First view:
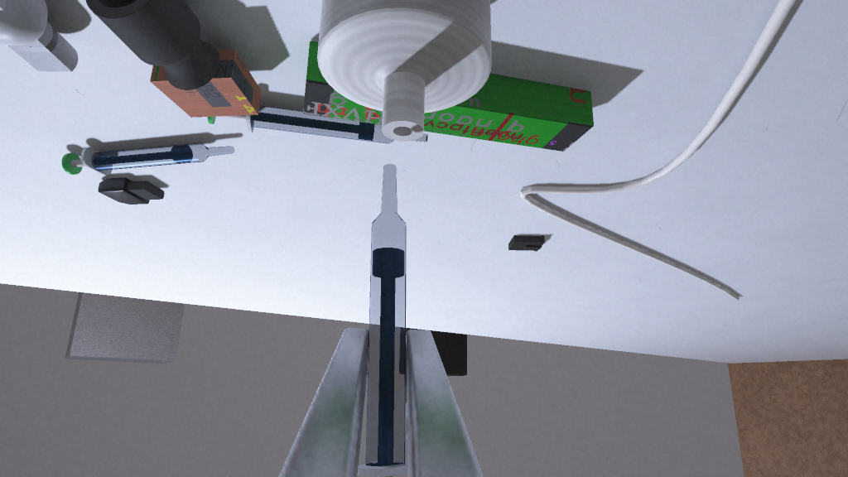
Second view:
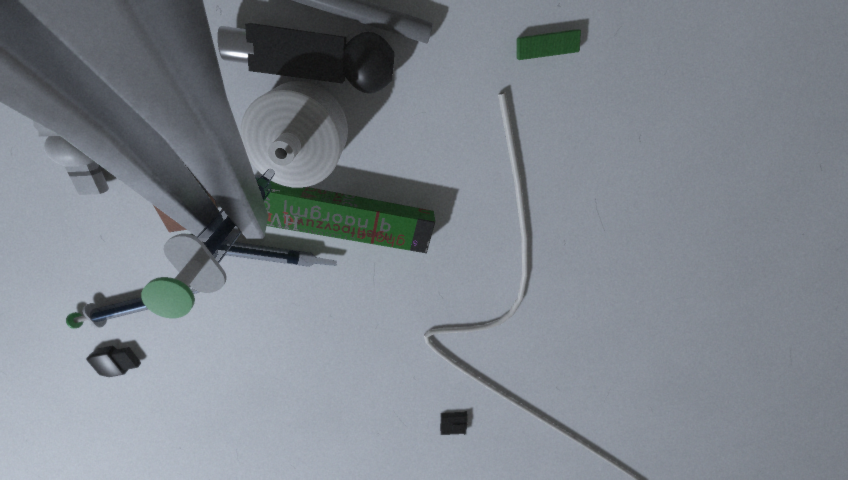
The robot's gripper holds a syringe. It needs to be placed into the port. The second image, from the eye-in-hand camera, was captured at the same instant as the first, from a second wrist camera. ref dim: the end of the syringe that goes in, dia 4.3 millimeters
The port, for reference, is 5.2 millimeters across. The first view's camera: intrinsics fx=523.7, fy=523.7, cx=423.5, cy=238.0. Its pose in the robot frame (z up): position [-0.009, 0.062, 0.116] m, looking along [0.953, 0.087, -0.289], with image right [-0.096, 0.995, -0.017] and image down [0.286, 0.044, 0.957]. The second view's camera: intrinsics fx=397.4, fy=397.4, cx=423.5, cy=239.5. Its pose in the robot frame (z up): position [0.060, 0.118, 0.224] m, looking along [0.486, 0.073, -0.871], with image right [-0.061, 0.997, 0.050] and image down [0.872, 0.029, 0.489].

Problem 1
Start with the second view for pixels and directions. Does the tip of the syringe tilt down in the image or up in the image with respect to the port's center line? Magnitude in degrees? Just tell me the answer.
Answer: 1° down
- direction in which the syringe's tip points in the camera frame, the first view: [-0.01, -0.95, 0.30]
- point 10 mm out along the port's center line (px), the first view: (401, 165)
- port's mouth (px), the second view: (280, 153)
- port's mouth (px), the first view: (402, 131)
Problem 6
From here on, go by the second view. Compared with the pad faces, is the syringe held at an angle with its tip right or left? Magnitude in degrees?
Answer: 1° left
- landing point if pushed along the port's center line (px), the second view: (275, 166)
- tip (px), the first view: (389, 166)
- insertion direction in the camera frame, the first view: [0.02, -0.96, 0.29]
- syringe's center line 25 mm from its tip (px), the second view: (253, 193)
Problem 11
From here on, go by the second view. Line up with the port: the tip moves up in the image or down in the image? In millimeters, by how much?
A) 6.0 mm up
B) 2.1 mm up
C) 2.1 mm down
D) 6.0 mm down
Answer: A
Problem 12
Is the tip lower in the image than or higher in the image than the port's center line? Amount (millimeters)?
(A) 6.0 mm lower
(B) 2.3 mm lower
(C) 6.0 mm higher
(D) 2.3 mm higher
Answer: A
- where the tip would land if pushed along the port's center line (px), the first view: (390, 141)
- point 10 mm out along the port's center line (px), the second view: (274, 160)
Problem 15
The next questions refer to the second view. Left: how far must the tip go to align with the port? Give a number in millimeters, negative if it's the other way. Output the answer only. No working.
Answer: -3.3
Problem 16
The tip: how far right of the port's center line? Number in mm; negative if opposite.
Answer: -3.3
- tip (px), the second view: (270, 172)
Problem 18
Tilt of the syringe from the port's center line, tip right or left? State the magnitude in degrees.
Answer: 1° left
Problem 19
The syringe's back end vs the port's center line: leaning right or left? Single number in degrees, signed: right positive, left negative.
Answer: 1
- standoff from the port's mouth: 7.6 mm
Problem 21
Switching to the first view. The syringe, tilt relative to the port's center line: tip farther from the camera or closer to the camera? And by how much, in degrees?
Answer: 1° farther
